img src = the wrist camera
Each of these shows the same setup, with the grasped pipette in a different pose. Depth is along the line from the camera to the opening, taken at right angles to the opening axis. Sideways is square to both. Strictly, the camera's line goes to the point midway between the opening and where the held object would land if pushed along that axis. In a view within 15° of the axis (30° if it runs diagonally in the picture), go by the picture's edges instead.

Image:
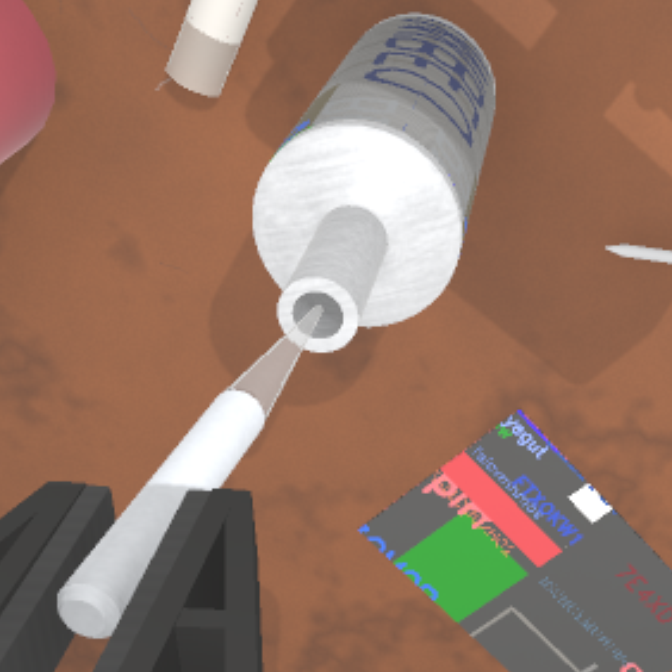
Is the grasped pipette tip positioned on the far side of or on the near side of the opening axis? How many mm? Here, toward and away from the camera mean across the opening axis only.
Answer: Near side, 2.4 mm

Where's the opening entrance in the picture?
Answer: (317, 315)

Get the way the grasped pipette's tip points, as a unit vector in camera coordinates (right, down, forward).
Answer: [0.14, -0.53, 0.83]

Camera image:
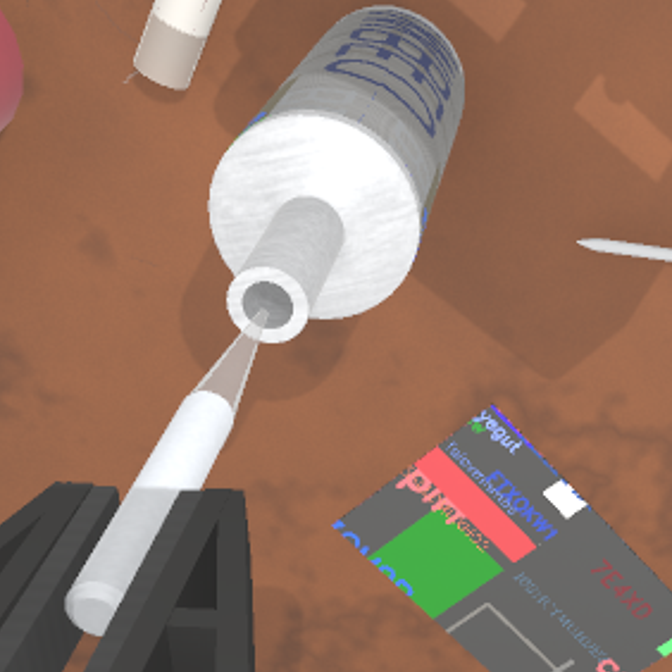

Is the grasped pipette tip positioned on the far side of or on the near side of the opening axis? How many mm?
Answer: 0.0 mm

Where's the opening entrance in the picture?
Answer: (267, 305)

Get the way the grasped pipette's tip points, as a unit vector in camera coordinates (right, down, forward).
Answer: [0.02, -0.53, 0.85]

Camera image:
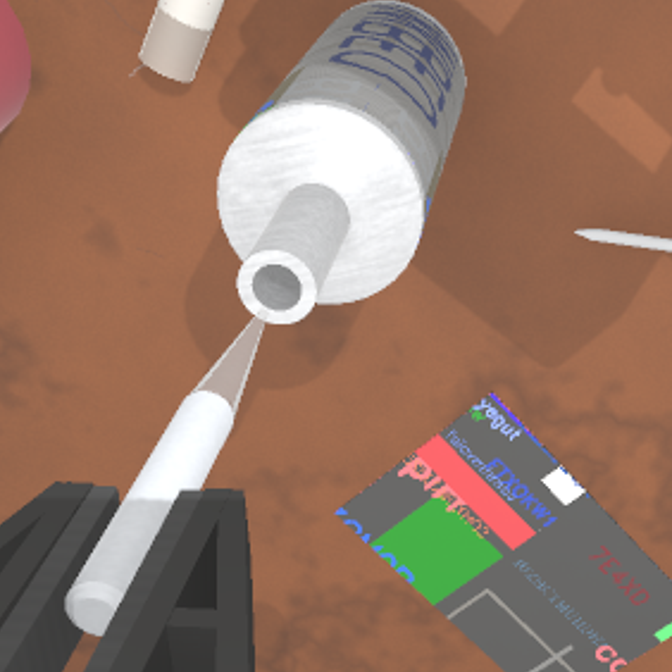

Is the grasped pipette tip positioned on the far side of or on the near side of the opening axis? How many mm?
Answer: Far side, 0.1 mm

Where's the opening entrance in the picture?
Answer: (276, 287)

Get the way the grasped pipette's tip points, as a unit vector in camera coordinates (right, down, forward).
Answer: [0.02, -0.53, 0.85]

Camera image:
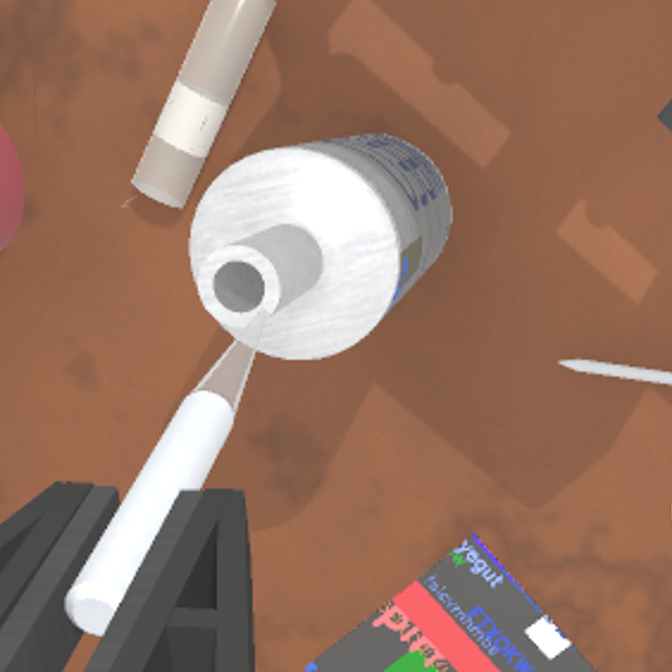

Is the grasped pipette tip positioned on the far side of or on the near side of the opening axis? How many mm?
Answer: Near side, 1.1 mm

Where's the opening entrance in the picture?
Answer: (238, 286)

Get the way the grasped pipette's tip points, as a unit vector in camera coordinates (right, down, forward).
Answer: [0.02, -0.53, 0.85]

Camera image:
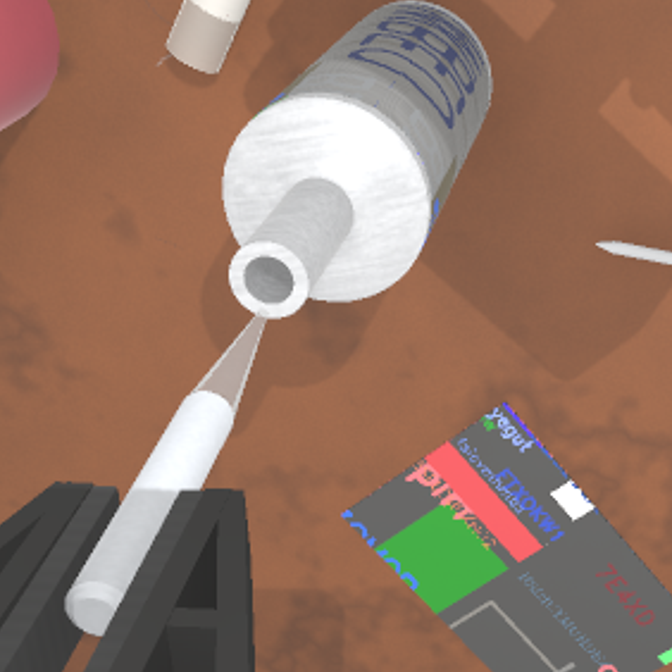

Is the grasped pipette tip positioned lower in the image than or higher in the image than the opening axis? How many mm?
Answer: Lower, 2.2 mm

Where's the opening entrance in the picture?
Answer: (268, 280)

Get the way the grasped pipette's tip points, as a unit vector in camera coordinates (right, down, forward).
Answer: [0.02, -0.53, 0.85]

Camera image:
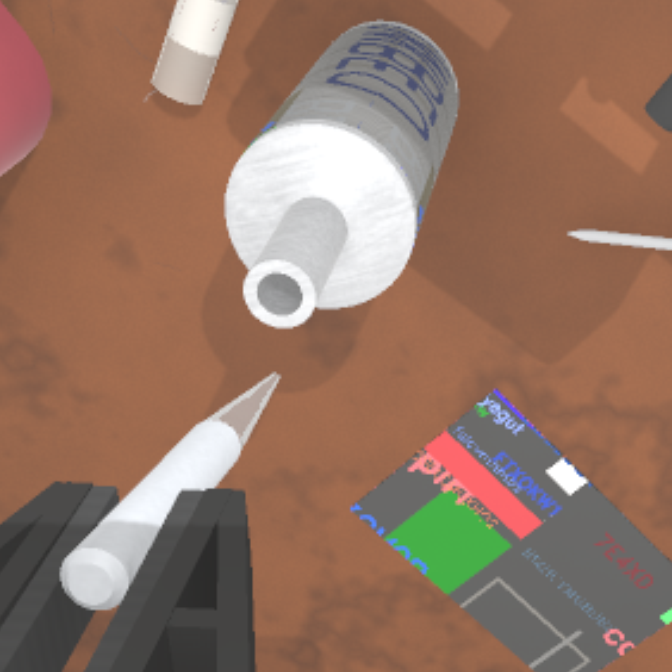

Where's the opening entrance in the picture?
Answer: (279, 294)

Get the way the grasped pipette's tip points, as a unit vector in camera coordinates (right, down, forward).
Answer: [0.03, -0.37, 0.93]

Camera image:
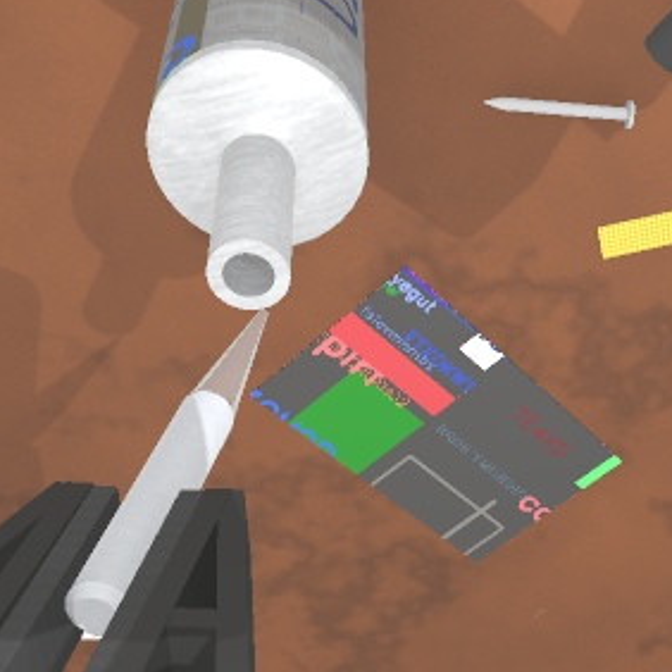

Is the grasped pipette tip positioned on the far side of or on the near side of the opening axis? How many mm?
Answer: Far side, 2.4 mm

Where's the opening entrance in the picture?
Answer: (248, 275)

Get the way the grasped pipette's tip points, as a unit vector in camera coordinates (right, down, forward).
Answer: [0.02, -0.53, 0.85]

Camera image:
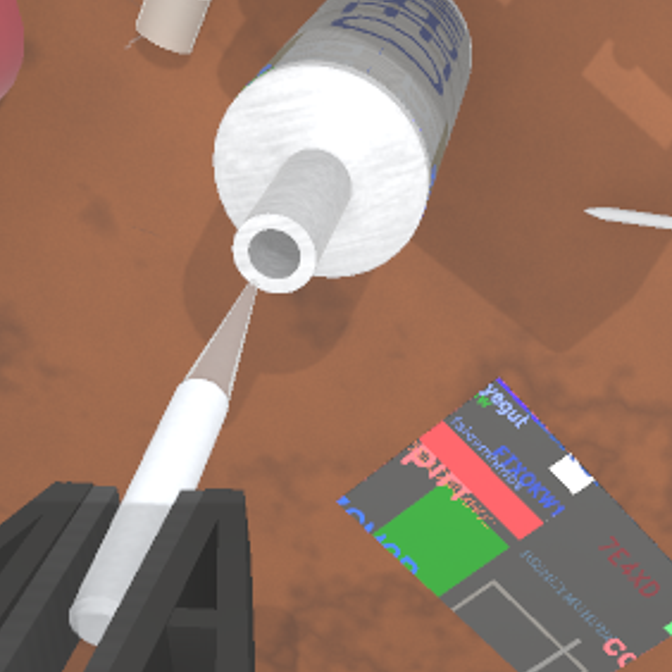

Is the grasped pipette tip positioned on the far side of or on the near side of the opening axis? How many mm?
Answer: Far side, 3.8 mm

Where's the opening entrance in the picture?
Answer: (274, 254)

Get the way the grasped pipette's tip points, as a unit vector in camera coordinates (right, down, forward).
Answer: [0.00, -0.60, 0.80]
